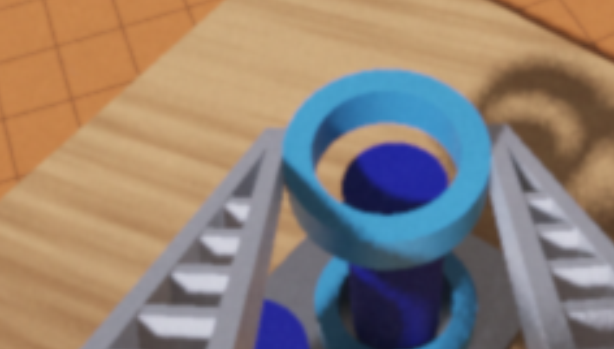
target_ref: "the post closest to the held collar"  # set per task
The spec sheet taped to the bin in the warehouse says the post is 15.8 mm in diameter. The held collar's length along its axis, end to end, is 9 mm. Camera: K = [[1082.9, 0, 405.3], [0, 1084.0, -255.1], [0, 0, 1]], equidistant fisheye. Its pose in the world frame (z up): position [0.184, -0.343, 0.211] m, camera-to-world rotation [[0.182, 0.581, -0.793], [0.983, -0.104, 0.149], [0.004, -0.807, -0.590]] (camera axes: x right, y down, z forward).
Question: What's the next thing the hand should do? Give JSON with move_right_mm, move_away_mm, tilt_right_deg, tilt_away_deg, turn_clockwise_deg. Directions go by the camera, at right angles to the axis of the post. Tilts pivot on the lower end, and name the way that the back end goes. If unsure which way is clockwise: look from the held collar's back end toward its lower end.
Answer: {"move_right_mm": 1.2, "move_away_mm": 1.2, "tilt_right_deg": 0, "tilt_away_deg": 0, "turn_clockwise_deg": 0}
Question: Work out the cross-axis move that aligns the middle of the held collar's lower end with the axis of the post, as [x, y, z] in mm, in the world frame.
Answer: [-1.0, 1.3, 0.0]
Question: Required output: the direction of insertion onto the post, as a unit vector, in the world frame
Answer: [0.00, 0.00, -1.00]
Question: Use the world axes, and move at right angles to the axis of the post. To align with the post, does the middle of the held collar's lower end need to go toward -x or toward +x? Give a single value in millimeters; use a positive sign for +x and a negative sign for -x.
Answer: -1
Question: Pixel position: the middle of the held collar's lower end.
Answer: (386, 182)
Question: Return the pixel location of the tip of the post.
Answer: (395, 186)
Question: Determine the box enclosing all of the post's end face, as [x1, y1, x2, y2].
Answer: [340, 141, 449, 232]
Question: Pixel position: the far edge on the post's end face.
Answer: (394, 141)
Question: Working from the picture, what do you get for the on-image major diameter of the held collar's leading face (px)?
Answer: 200
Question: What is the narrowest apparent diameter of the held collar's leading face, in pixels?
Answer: 167
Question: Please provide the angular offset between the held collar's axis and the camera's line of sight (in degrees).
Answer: 31
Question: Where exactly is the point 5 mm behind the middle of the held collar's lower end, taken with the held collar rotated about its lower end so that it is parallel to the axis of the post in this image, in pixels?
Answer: (386, 164)
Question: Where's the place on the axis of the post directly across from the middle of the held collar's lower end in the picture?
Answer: (394, 175)
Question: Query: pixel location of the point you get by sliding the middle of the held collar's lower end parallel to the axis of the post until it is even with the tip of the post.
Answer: (387, 193)
